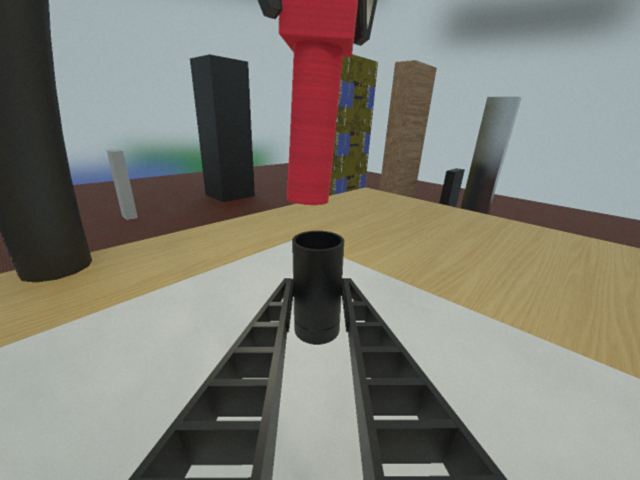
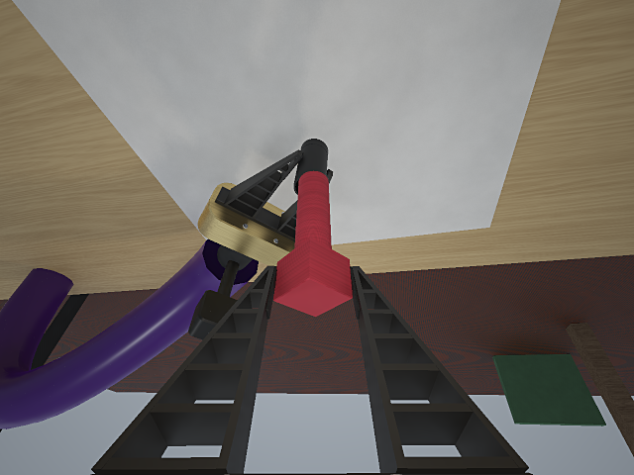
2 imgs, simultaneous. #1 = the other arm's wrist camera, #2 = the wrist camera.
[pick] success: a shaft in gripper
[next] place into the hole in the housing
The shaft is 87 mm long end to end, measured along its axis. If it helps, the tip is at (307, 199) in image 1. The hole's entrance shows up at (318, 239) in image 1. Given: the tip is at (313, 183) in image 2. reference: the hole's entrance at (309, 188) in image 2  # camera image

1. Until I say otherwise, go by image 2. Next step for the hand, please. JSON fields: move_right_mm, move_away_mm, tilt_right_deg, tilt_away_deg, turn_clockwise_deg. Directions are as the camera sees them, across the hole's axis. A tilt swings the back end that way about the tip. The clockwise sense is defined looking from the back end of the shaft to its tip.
{"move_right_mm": -2.6, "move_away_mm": 16.2, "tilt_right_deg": -4, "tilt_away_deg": -1, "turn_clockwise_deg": 0}
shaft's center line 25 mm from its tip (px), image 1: (311, 146)
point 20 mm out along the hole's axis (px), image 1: (318, 197)
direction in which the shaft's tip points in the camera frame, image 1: [-0.09, 0.93, 0.36]
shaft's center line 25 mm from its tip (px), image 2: (313, 209)
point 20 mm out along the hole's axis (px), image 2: (306, 205)
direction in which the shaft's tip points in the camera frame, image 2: [0.00, -0.76, 0.65]
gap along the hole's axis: 14.6 mm
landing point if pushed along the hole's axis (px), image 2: (315, 170)
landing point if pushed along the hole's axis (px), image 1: (307, 227)
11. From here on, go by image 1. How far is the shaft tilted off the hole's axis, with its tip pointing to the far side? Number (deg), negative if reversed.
-1.3
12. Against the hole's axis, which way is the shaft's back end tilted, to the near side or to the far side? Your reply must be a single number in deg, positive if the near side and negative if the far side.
-1.3
